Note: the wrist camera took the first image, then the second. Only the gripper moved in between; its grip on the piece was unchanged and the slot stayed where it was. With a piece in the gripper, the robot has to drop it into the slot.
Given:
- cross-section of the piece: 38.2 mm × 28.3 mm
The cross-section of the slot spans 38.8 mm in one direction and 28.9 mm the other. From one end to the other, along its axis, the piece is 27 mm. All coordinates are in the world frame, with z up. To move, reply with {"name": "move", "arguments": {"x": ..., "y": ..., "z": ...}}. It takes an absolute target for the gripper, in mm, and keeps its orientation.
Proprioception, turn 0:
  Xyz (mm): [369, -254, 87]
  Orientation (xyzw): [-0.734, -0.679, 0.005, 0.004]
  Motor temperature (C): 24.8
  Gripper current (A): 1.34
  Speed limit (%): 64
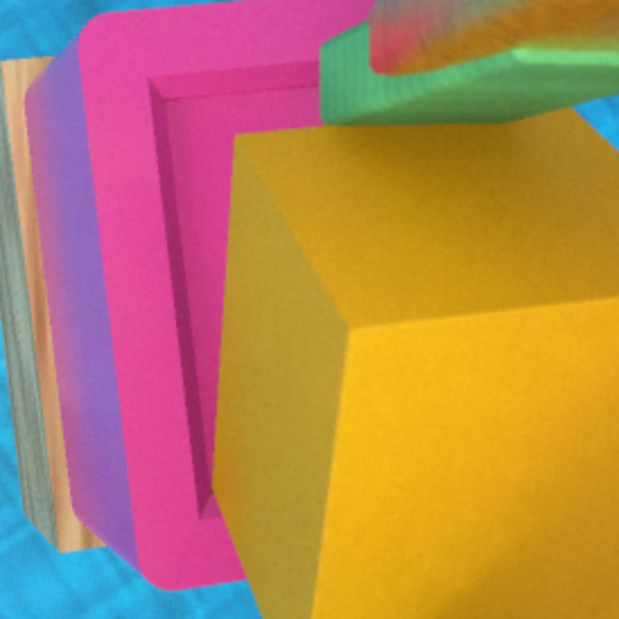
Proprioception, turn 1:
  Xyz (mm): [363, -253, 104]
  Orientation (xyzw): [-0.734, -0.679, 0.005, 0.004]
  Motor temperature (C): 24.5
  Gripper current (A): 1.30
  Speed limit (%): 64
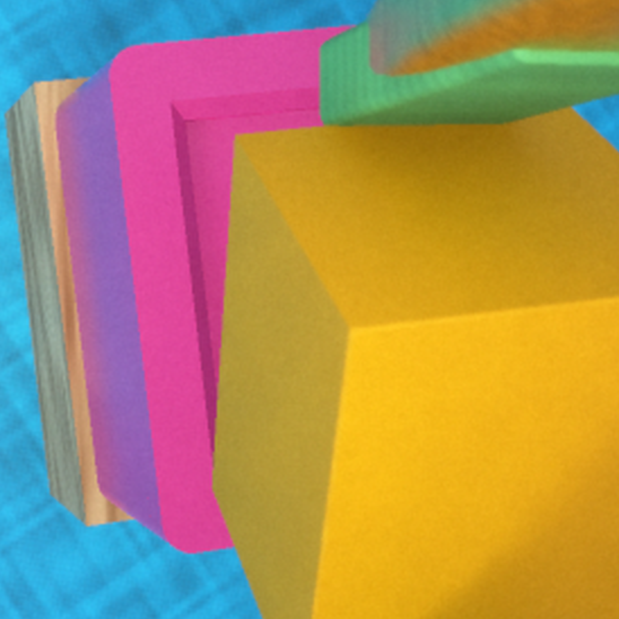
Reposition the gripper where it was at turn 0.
{"name": "move", "arguments": {"x": 369, "y": -254, "z": 87}}
